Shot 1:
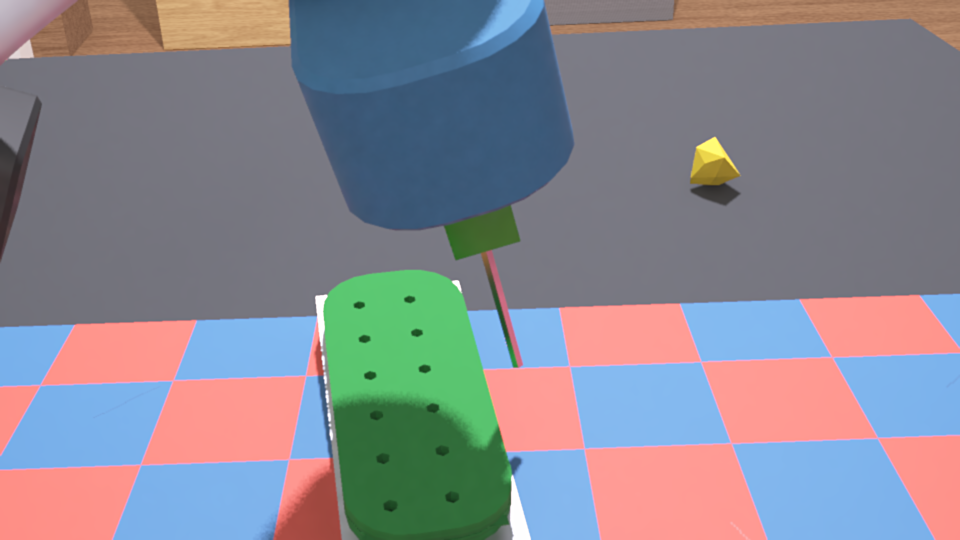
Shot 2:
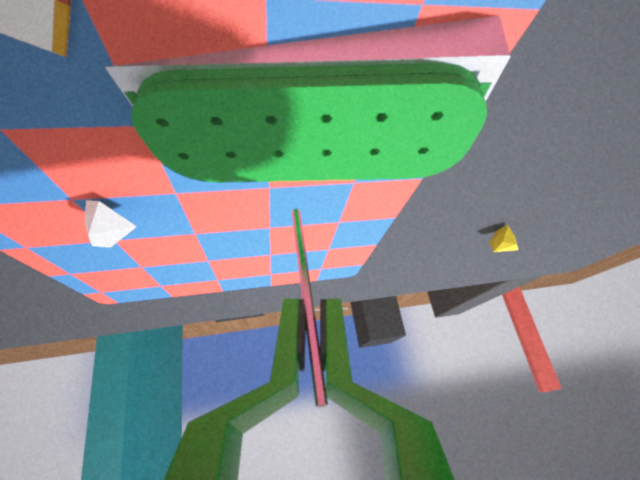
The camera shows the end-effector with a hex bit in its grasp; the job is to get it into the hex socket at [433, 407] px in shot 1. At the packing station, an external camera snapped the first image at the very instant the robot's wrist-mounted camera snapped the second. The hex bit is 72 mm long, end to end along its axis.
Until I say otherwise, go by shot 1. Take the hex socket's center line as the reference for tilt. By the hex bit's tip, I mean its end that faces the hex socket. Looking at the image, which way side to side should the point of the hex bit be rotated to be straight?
Left
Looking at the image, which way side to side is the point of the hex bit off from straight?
Right
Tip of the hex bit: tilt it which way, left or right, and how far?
14° to the left
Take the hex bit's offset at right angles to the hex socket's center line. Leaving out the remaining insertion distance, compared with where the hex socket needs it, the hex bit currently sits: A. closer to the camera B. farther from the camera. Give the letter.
B
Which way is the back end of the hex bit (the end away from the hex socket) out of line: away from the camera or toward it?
Away from the camera
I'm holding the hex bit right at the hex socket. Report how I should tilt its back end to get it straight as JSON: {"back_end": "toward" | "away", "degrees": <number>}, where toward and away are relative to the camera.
{"back_end": "toward", "degrees": 6}
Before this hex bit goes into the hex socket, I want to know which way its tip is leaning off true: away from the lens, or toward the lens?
Toward the lens
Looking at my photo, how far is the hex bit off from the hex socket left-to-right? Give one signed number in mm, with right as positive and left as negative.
+23.7 mm
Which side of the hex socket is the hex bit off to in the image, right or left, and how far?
Right, 23.7 mm
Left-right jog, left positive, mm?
23.7 mm
